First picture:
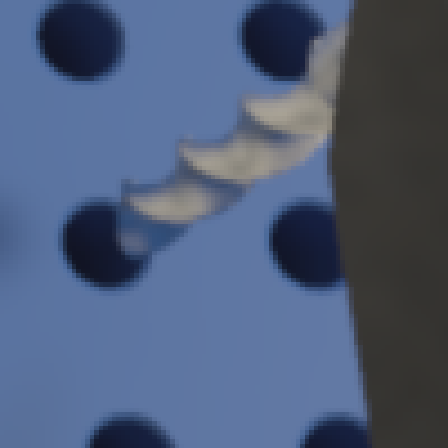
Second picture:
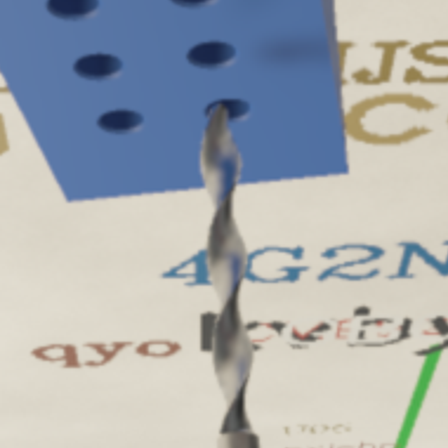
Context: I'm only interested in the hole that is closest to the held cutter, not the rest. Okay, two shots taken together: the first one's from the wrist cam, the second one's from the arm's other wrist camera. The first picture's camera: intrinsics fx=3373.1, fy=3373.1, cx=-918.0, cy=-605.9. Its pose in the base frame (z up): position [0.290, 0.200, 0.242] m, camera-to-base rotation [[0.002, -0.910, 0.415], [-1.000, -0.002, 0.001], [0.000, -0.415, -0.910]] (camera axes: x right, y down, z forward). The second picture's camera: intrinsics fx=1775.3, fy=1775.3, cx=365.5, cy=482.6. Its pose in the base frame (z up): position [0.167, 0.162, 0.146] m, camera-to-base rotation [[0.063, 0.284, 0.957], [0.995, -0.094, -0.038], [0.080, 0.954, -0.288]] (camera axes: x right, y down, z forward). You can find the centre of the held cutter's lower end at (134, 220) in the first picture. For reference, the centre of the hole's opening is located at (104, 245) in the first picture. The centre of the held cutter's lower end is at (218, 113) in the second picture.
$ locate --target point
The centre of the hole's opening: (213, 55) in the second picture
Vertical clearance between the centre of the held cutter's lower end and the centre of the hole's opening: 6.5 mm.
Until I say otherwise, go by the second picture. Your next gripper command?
It's lined up and straight, so push it straight in.
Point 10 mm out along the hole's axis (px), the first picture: (156, 209)
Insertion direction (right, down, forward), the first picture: [0.00, 0.41, 0.91]
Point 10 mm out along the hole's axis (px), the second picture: (218, 145)
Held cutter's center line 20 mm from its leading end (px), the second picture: (229, 300)
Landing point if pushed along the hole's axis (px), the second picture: (214, 55)
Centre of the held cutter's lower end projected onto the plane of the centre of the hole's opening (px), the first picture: (101, 243)
